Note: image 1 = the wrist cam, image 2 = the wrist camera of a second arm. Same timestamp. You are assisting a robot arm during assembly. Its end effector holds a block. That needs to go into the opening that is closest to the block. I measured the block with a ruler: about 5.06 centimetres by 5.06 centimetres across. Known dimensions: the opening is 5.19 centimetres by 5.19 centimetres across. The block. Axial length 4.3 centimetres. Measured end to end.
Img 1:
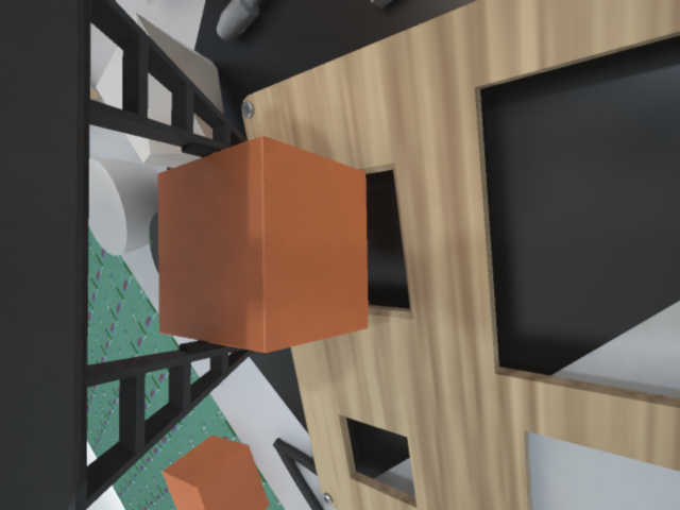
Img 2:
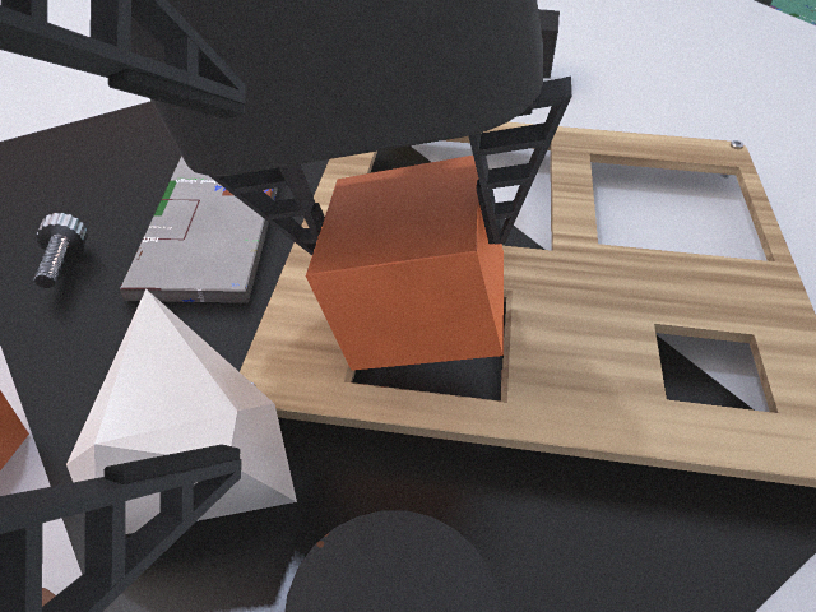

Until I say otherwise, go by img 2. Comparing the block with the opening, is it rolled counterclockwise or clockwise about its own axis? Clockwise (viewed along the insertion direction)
counterclockwise

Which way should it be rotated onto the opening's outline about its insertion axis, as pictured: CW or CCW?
CW

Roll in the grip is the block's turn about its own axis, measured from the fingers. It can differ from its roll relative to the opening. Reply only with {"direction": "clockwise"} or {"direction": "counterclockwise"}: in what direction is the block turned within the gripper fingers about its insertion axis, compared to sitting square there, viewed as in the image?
{"direction": "counterclockwise"}

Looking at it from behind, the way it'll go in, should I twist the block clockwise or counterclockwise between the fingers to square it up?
clockwise

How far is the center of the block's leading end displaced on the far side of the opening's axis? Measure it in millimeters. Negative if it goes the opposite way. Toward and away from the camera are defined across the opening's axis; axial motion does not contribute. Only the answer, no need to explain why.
-2.8

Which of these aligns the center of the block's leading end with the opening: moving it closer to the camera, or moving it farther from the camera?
farther

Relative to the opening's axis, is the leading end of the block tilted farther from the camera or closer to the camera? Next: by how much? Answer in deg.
closer, 1 degree

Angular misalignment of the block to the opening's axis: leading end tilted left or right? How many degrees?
right, 16 degrees

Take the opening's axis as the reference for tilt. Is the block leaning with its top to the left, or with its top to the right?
Top to the left

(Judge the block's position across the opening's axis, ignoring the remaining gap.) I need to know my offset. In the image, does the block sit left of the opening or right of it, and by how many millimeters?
Left of it, 1.4 mm

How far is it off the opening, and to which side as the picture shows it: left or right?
1.4 mm to the left
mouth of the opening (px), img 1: [341, 246]
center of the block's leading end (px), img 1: [310, 253]
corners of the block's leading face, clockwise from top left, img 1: [264, 193], [366, 172], [369, 328], [265, 317]
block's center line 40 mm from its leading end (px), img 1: [212, 249]
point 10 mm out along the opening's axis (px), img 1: [325, 252]
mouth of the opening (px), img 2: [434, 333]
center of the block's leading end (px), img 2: [431, 309]
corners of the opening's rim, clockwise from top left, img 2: [377, 279], [507, 293], [501, 397], [350, 378]
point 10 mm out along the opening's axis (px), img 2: [435, 314]
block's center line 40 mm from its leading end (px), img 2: [401, 218]
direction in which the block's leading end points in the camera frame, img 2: [0.26, 0.71, 0.65]
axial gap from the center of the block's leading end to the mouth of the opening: 15.0 mm
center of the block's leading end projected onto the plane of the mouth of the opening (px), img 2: [429, 338]
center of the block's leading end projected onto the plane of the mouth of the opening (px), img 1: [335, 243]

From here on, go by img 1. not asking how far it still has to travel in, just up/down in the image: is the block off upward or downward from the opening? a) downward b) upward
b
